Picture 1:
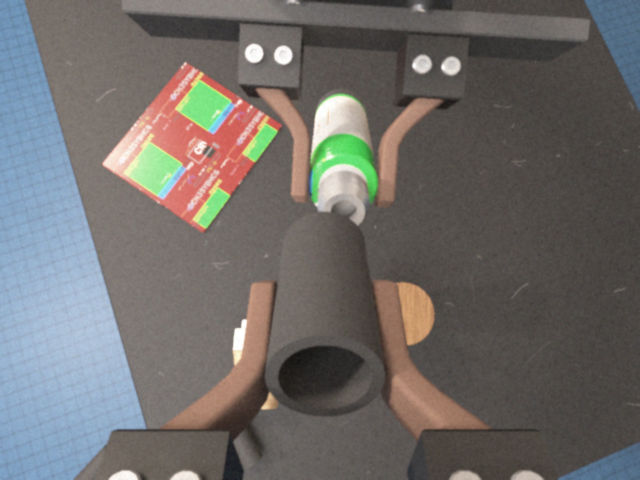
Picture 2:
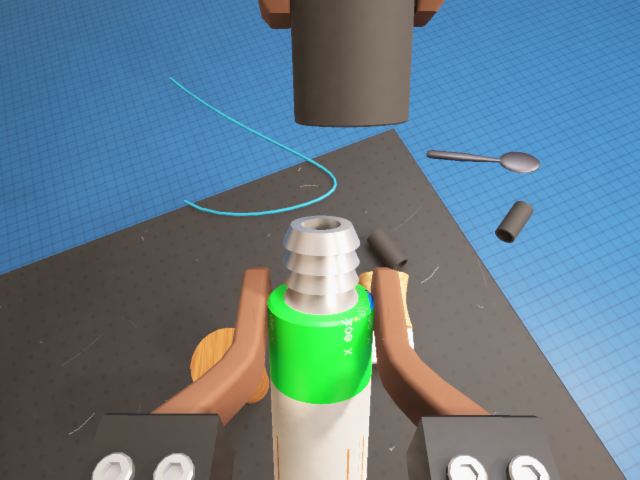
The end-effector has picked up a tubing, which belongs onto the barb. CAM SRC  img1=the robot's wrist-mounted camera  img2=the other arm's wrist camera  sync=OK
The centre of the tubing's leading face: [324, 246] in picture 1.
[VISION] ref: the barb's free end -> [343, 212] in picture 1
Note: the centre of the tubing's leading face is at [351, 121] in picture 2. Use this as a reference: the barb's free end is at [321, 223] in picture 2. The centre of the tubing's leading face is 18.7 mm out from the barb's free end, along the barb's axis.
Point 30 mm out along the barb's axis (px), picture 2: [322, 50]
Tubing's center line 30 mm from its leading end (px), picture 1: [324, 338]

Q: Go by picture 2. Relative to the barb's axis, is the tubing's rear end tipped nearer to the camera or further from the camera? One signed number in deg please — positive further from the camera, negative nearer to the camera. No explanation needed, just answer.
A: -1

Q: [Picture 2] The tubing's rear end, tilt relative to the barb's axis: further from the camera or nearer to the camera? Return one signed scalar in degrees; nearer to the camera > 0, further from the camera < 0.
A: 1
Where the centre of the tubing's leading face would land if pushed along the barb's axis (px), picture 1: [325, 207]

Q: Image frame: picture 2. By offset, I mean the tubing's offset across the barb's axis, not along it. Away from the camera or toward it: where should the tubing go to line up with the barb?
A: Away from it
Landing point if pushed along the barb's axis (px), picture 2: [348, 225]

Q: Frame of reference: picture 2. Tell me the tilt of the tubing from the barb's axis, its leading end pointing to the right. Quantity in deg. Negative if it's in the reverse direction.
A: 1
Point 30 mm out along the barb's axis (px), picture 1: [346, 281]
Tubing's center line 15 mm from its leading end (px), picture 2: [351, 24]

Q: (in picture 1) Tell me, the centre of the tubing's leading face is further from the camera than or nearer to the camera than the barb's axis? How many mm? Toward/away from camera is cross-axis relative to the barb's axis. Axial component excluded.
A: Nearer, 1.4 mm

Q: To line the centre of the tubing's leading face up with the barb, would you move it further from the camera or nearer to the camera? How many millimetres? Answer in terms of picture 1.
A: Further, 1.4 mm
